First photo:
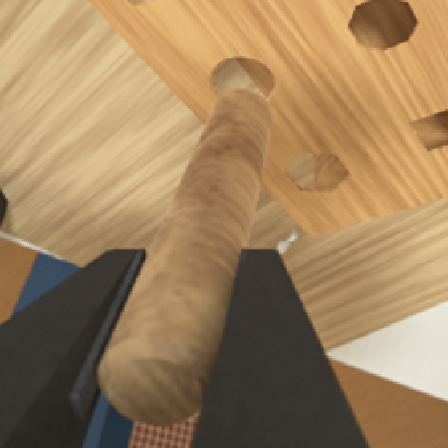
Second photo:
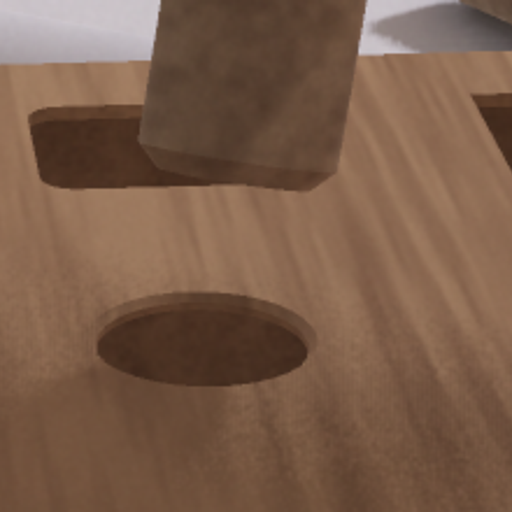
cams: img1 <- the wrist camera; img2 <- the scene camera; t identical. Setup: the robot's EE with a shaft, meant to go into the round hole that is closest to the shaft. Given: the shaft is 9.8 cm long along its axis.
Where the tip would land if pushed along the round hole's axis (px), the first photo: [249, 80]
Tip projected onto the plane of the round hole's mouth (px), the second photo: [227, 336]
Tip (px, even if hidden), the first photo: [243, 114]
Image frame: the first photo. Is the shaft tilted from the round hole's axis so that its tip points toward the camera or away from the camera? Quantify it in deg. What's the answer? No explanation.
Away, 19°
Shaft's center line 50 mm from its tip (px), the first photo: [213, 210]
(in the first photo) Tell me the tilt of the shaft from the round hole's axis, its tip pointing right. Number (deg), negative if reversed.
4
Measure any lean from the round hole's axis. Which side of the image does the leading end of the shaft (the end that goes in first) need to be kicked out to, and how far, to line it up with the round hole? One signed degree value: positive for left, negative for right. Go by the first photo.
4°
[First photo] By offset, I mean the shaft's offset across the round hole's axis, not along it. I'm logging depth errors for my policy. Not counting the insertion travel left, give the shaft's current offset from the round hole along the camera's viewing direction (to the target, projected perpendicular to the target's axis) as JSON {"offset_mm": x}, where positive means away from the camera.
{"offset_mm": -2}
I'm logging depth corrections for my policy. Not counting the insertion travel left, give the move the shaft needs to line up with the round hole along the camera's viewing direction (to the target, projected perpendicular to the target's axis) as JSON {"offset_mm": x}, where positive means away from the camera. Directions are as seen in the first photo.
{"offset_mm": 2}
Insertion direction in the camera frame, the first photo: [0.01, -0.70, 0.72]
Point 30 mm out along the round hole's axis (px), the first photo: [230, 155]
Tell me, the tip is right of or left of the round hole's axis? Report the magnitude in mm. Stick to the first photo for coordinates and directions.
Right, 2 mm
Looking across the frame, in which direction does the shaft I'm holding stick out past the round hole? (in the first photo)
To the right.
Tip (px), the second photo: [233, 178]
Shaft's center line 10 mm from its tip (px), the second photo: [252, 65]
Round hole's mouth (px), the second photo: [202, 337]
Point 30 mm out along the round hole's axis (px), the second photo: [212, 19]
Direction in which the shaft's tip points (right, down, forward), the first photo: [0.00, -0.42, 0.91]
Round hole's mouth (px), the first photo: [243, 83]
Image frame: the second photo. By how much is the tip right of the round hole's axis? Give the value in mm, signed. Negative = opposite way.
2
